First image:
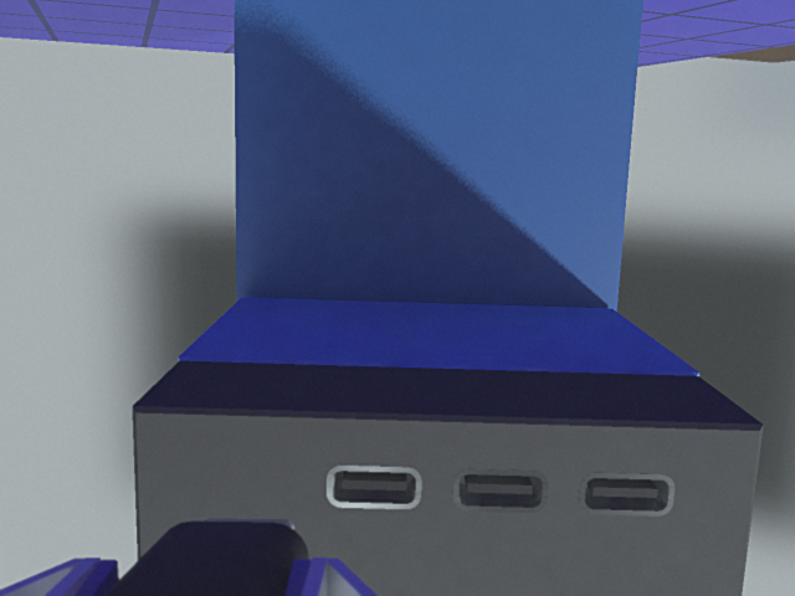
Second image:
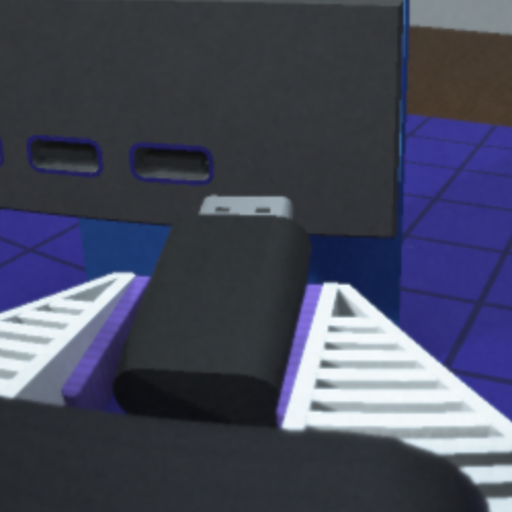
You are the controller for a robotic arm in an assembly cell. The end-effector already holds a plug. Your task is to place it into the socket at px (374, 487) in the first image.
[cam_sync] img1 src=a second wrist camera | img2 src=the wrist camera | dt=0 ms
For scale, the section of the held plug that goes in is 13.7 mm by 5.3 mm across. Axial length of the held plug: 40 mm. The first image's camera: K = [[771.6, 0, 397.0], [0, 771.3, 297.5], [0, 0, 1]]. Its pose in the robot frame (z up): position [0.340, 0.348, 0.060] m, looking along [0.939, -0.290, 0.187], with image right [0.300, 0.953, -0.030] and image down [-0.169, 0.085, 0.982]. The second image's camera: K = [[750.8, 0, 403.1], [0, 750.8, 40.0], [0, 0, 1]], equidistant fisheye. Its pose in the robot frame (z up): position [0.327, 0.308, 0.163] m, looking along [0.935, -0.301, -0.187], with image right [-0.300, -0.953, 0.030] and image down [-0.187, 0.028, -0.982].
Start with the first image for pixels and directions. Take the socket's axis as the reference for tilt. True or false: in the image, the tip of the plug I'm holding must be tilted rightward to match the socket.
False

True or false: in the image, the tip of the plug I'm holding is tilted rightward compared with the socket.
True

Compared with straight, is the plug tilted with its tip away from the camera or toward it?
It's tilted with its tip away from the camera.

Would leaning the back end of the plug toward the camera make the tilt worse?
Yes
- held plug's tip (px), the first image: (248, 536)
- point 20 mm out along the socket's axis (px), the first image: (369, 547)
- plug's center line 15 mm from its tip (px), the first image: (221, 576)
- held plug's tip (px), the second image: (248, 210)
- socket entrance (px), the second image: (170, 163)
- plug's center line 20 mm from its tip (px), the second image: (226, 291)
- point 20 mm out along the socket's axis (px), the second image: (134, 207)
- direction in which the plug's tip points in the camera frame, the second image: [-0.03, -0.34, 0.94]
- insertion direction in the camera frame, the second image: [0.00, -0.19, 0.98]
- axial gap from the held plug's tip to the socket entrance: 17.9 mm
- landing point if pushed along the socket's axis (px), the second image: (268, 169)
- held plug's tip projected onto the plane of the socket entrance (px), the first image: (268, 484)
